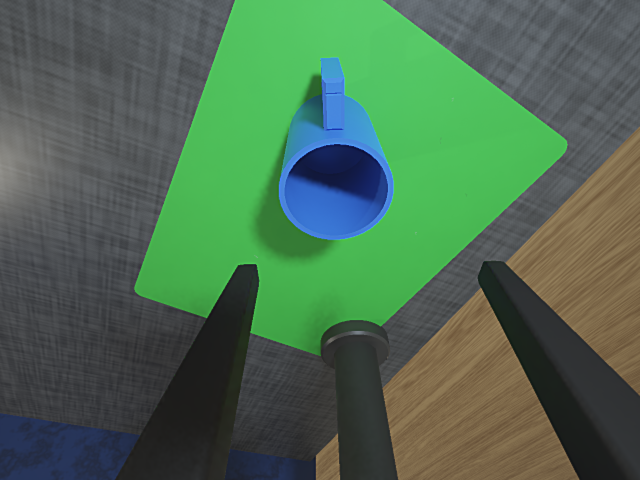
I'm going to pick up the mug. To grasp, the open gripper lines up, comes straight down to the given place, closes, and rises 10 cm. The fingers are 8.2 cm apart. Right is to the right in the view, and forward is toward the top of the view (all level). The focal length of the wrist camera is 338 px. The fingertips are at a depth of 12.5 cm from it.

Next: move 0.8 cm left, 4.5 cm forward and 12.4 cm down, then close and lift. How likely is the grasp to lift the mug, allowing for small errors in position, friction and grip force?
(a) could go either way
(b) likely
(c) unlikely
b

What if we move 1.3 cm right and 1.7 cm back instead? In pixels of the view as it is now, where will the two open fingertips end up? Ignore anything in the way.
(295, 304) and (500, 301)

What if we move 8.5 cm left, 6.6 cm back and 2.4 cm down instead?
(120, 334) and (272, 332)

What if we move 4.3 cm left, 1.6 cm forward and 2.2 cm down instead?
(150, 204) and (360, 201)

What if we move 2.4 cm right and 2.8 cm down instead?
(322, 228) and (510, 226)

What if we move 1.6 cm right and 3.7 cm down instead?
(305, 217) and (484, 215)

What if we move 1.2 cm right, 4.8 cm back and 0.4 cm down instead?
(296, 343) and (473, 340)

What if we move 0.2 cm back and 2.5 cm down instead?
(266, 236) and (456, 233)

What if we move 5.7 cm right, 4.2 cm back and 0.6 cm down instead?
(395, 330) and (574, 328)
